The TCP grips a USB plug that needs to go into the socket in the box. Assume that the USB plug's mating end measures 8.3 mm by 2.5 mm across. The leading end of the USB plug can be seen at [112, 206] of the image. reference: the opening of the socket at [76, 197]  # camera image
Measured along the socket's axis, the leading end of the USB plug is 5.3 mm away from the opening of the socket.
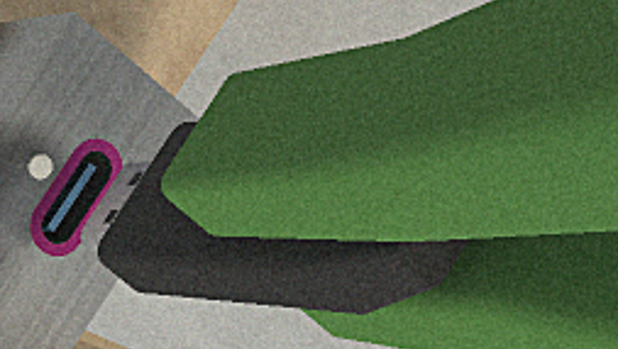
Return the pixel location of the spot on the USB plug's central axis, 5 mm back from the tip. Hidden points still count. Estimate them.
[146, 207]

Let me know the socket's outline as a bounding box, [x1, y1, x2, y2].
[41, 151, 111, 243]

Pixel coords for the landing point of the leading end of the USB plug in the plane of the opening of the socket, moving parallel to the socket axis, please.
[79, 205]

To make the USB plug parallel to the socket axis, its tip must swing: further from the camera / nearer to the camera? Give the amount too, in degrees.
0°
